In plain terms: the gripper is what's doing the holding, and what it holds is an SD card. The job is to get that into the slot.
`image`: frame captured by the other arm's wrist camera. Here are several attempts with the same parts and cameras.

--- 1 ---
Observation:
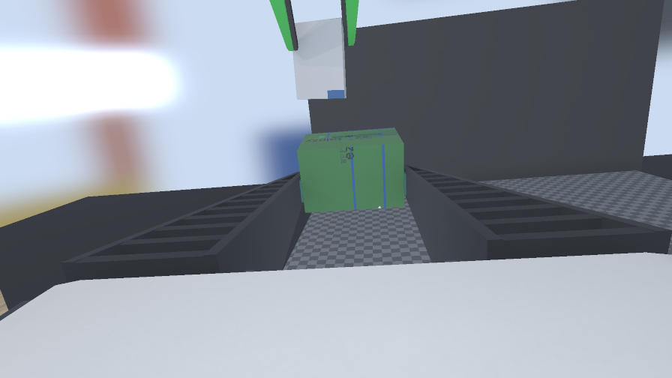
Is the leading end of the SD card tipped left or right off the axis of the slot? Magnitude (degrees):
Left, 2°

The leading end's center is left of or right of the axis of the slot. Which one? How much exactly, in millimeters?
Left, 15.6 mm
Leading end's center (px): (321, 98)
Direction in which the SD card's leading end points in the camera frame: [0.05, 0.94, 0.34]

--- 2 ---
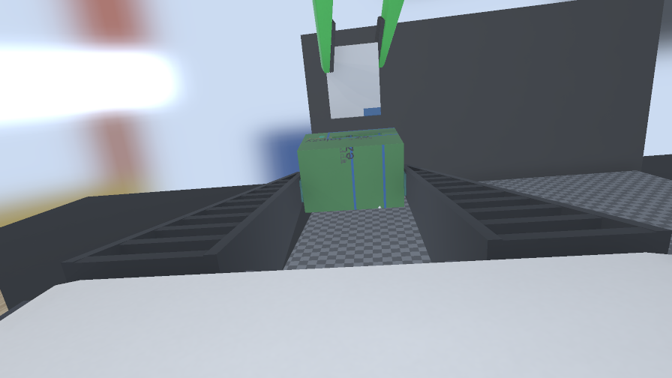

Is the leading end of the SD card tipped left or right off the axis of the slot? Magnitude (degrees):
Right, 1°

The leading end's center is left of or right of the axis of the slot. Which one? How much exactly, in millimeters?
0.0 mm
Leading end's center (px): (355, 116)
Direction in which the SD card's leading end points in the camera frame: [0.09, 0.92, 0.39]

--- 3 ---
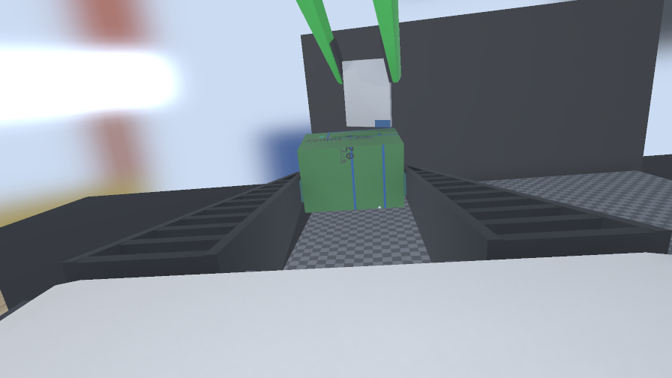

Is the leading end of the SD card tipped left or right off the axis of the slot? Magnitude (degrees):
0°

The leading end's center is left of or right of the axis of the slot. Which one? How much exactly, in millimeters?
Right, 6.0 mm
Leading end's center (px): (368, 126)
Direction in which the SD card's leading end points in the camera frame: [0.08, 0.92, 0.38]

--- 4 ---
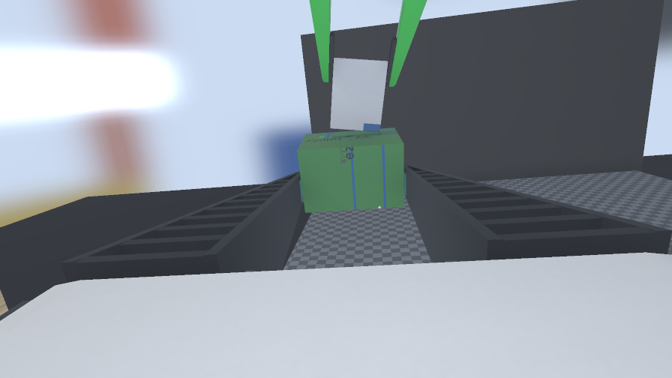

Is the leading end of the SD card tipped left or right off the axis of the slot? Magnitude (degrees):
Left, 8°

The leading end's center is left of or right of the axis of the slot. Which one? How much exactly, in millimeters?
Left, 0.8 mm
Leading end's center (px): (354, 129)
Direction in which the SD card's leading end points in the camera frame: [-0.06, 0.90, 0.43]

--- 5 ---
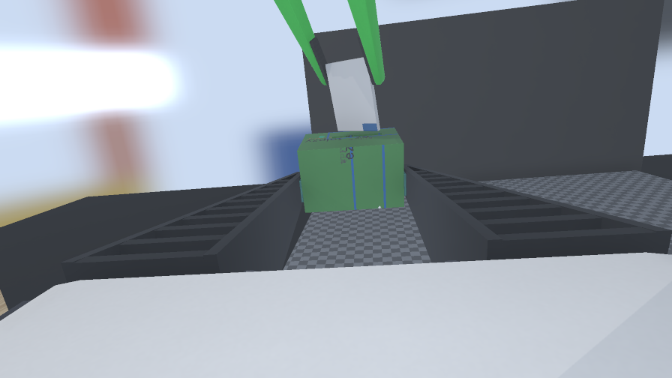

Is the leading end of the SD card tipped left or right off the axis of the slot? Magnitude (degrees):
Right, 6°

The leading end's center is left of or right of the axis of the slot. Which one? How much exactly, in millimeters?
Right, 0.7 mm
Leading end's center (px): (358, 130)
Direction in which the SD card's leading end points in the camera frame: [0.19, 0.91, 0.37]

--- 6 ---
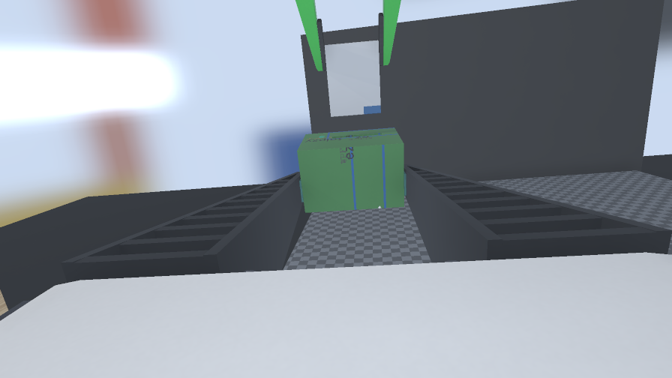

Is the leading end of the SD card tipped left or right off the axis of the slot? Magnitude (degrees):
0°

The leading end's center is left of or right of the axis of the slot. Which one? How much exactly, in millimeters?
0.0 mm
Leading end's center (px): (355, 114)
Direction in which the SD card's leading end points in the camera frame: [0.08, 0.92, 0.38]

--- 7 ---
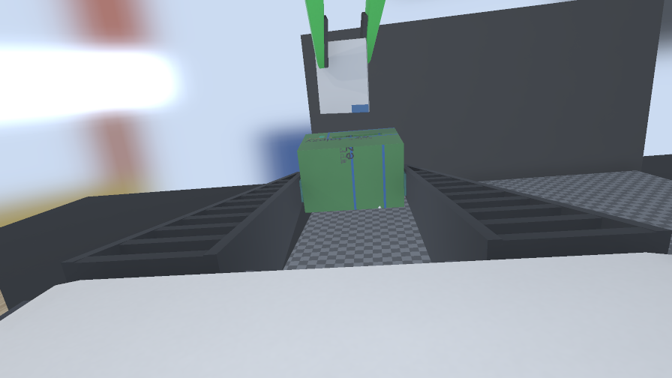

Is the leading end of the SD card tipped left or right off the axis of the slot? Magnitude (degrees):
0°

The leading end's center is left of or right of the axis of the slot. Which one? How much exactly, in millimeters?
Left, 5.3 mm
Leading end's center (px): (344, 112)
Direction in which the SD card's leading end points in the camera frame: [0.07, 0.93, 0.35]

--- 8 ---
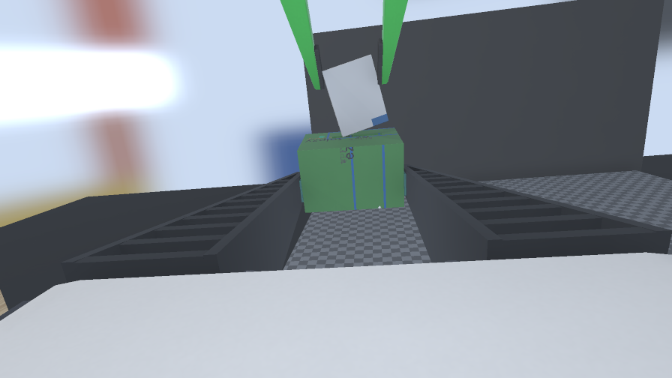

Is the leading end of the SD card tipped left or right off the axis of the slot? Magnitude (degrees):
Right, 13°

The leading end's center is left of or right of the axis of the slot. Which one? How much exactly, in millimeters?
Right, 4.3 mm
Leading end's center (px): (365, 128)
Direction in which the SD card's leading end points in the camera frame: [0.31, 0.88, 0.35]
